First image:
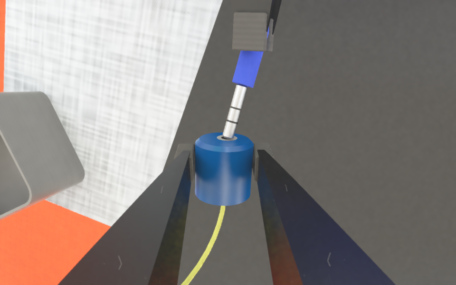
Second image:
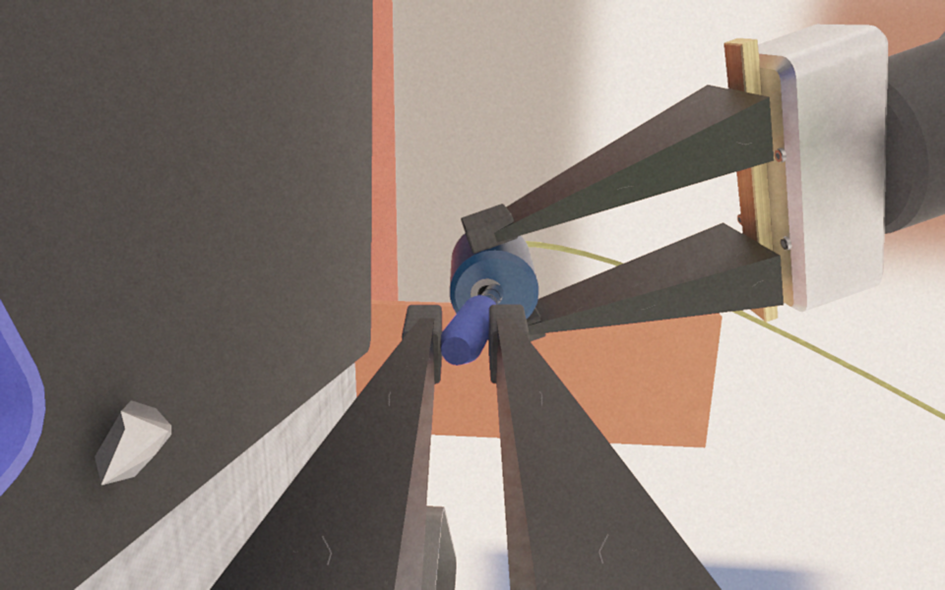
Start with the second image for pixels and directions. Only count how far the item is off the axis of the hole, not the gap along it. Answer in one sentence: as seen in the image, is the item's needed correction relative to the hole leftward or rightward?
Its needed correction is leftward.
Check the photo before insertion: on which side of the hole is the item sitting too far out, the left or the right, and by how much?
The right, 3 mm
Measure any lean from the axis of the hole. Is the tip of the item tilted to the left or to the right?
The tip is tilted to the right.
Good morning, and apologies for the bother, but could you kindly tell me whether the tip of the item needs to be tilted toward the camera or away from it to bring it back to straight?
Toward
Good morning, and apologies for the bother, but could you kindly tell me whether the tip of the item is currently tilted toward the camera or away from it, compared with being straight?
Away
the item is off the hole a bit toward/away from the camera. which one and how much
toward, 1 mm
